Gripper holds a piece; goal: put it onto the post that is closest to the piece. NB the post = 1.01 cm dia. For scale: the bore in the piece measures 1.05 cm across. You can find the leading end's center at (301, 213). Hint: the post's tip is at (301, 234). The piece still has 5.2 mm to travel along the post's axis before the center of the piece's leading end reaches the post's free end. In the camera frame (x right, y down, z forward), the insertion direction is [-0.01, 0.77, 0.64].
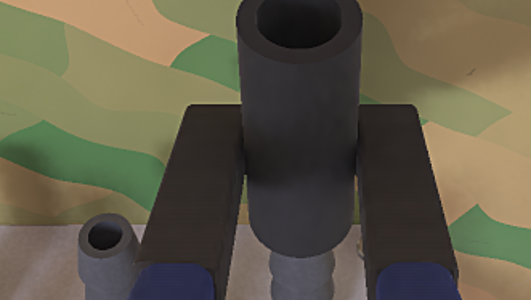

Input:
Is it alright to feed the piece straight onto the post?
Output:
Yes. It's lined up and straight, so push it straight on.
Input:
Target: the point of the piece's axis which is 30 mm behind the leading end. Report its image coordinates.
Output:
(299, 69)
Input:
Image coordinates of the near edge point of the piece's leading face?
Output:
(302, 259)
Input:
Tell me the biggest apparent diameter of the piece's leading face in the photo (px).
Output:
105 px
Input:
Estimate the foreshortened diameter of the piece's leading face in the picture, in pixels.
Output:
88 px
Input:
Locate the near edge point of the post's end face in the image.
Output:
(301, 258)
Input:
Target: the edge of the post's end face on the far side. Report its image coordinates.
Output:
(301, 212)
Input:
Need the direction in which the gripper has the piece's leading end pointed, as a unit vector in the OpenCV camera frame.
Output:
[-0.01, 0.77, 0.64]
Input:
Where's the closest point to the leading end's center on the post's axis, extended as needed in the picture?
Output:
(301, 213)
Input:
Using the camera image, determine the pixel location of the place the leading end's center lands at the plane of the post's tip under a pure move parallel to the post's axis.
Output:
(301, 234)
